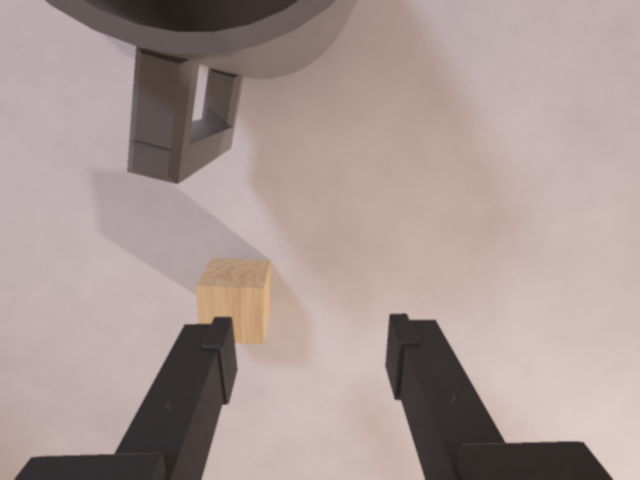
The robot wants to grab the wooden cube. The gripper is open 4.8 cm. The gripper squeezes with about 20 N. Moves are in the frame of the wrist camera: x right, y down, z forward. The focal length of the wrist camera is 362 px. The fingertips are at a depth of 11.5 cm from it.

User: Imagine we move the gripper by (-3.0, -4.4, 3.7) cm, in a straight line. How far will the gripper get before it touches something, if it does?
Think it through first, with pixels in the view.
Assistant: Path of the gripper's tip: (311, 342) to (243, 213)
Height above the table: 7.8 cm to 2.6 cm
Nothing is in the way.
Answer: All the way
